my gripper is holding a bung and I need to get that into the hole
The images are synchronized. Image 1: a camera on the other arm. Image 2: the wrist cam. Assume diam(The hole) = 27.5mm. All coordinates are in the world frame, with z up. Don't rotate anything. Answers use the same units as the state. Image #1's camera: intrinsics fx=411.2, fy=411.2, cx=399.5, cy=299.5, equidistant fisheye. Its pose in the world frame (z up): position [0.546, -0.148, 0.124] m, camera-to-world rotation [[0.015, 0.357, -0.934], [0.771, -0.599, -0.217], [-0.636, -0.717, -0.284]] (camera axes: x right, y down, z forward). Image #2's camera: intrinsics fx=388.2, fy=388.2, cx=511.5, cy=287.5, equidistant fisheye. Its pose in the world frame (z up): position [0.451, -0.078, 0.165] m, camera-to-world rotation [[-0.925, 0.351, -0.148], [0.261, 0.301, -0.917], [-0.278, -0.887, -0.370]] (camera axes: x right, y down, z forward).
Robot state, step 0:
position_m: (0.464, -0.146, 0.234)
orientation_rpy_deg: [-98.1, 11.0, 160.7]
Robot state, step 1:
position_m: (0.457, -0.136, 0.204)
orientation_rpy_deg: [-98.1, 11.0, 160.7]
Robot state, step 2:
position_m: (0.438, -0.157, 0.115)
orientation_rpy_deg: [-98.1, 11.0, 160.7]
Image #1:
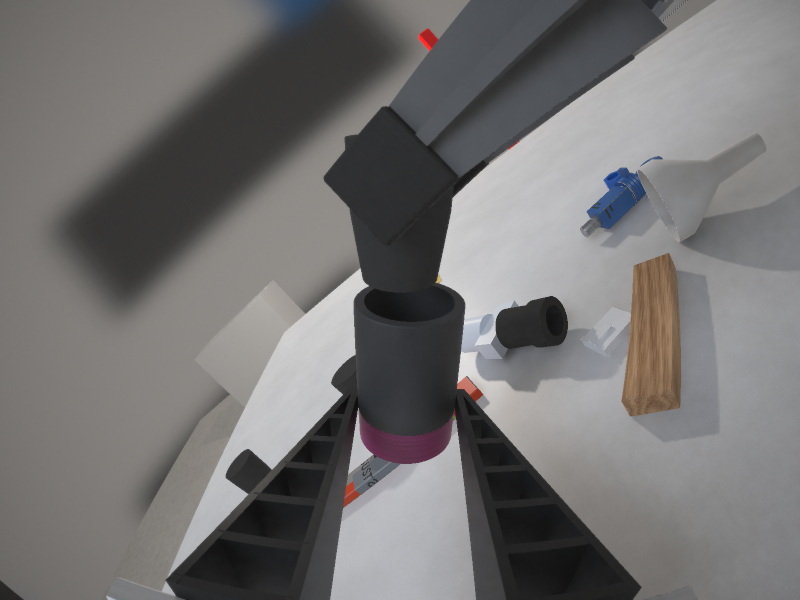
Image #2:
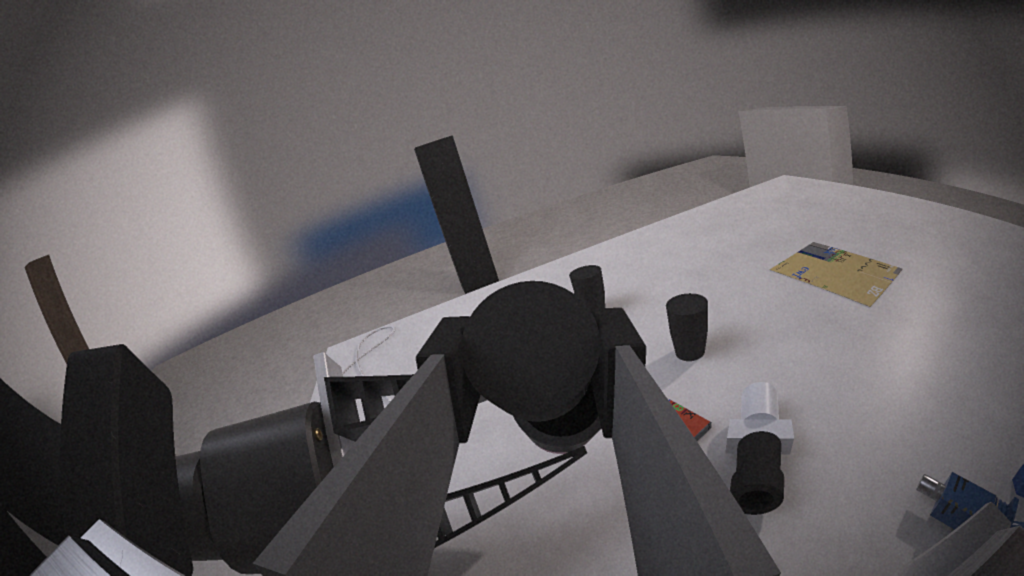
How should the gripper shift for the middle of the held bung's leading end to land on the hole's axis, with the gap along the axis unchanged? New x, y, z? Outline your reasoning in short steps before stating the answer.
Now at (0.438, -0.157, 0.115)
Move by (-0.005, 0.003, -0.002)
x: 0.438 - 0.005 = 0.433
y: -0.157 + 0.003 = -0.154
z: 0.115 - 0.002 = 0.113
Final answer: (0.433, -0.154, 0.113)
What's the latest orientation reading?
[-98.1, 11.0, 160.7]
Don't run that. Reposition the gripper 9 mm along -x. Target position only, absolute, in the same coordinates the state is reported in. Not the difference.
(0.429, -0.157, 0.115)
